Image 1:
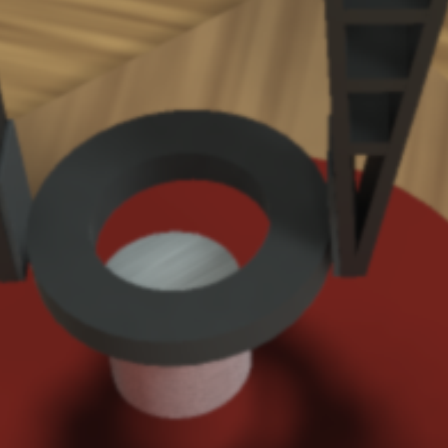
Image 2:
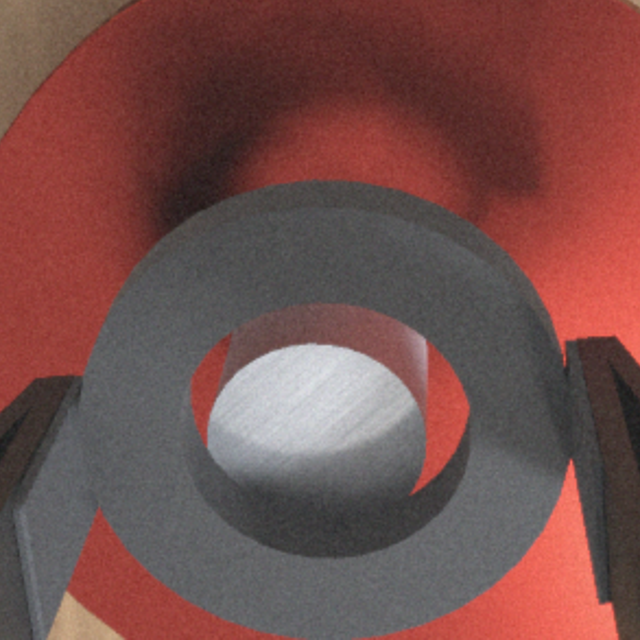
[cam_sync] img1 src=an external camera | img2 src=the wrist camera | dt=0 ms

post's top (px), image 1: [169, 286]
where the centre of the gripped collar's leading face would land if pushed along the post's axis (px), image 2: [331, 385]
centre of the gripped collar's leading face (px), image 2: [330, 396]
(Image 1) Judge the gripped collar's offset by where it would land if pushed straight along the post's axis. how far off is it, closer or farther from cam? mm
farther, 5.9 mm
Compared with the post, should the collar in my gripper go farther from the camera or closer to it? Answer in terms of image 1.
It should go closer to the camera.
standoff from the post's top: 2.0 mm
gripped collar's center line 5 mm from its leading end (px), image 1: [181, 225]
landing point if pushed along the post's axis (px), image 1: [186, 254]
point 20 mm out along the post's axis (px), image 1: [154, 199]
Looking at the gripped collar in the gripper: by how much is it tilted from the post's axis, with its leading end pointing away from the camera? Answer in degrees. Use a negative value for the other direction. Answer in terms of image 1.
2
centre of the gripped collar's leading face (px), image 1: [184, 246]
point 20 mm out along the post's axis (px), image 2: [299, 571]
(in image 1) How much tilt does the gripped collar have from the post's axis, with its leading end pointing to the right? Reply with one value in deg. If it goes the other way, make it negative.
0
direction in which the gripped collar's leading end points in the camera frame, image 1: [-0.01, 0.64, 0.77]
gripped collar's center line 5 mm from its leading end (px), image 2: [327, 425]
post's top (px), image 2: [316, 443]
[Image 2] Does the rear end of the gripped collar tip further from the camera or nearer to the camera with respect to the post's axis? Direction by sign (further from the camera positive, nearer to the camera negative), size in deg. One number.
2
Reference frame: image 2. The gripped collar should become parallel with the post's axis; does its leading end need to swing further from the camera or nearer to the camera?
further
